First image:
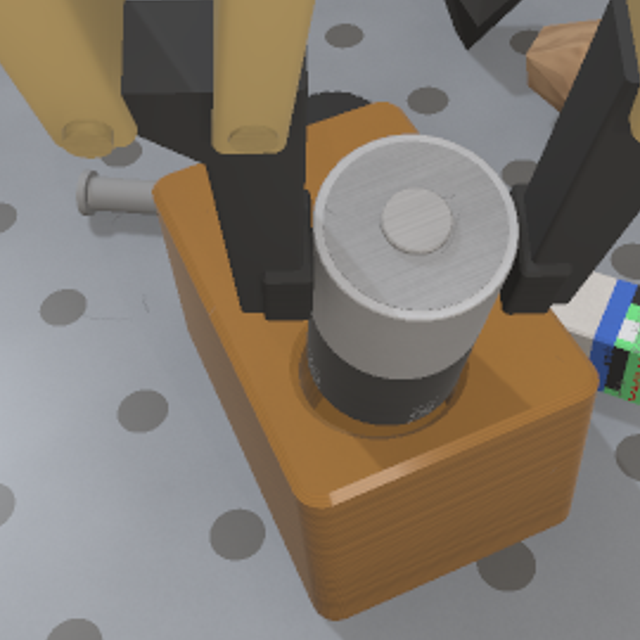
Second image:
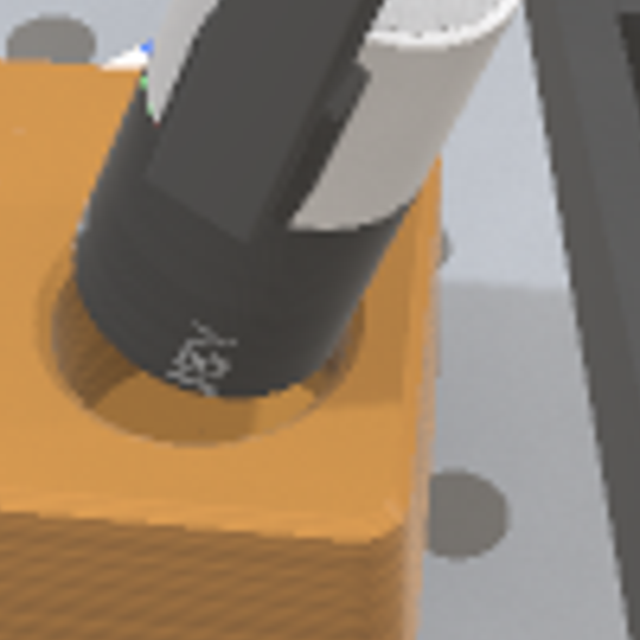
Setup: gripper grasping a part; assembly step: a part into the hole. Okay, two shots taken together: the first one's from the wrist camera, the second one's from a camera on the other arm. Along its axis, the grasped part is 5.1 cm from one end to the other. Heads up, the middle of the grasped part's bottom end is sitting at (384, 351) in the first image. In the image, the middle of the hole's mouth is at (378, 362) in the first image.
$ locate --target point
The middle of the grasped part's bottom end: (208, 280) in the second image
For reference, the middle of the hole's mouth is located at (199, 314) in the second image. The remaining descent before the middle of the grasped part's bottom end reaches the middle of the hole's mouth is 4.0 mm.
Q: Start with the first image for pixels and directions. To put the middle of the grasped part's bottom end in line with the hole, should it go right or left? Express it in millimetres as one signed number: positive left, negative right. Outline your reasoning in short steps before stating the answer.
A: Bottom at (384, 351), hole at (378, 362)
Gap along the axis ≈ 4.0 mm
Pushed straight in, it lands at (384, 364)
Its miss has a component of 6.0 px right
Scale that way ≈ 5.88 px/mm
Offset = 6.0 / 5.88 = 1.0 mm
Answer: +1.0
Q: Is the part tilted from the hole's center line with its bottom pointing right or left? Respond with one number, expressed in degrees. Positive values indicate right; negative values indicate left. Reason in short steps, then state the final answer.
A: Bottom at (384, 351)
50 mm back along its center line: (416, 223)
If it were straight, that would be at (375, 128)
The difference has a component of 35.1 px right
At about 7.79 px/mm, that's 35.1 / 7.79 = 4.5 mm
Its tail end leans asin(4.5 / 50) = 5° that way, so its bottom points left
Answer: -5
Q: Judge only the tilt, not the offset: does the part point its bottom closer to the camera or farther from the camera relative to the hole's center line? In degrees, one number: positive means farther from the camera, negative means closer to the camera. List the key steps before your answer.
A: Bottom at (384, 351)
50 mm back along its center line: (416, 223)
If it were straight, that would be at (375, 128)
The difference has a component of 82.5 px closer to the camera
At about 5.49 px/mm, that's 82.5 / 5.49 = 15.0 mm
Its tail end leans asin(15.0 / 50) = 17° that way, so its bottom points farther from the camera
Answer: +17
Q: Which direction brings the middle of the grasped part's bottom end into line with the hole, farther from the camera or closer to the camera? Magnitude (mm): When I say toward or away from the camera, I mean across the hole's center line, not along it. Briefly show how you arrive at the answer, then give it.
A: The first image: bottom at (384, 351), hole at (378, 362)
The second image: bottom at (208, 280), hole at (199, 314)
Let g be the gap along the axis, d the offset away from the first image's camera, and s the offset to the right in the first image
s ≈ 1.0 mm
In the first image it looks 1.9 mm out along the axis: 0.58 g + 0.81 d = 1.9
In the second image it looks 1.0 mm across the axis (right is positive): -0.84 d + 0.54 s = 1.0
Solving: g = 4.0 mm, d = -0.5 mm
Answer: 0.5 mm farther
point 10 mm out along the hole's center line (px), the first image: (376, 326)
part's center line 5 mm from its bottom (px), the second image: (223, 248)
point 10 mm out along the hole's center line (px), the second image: (195, 241)
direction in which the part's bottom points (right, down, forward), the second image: [-0.26, 0.69, 0.68]
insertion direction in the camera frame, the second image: [0.04, 0.77, 0.64]
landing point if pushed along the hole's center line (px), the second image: (209, 309)
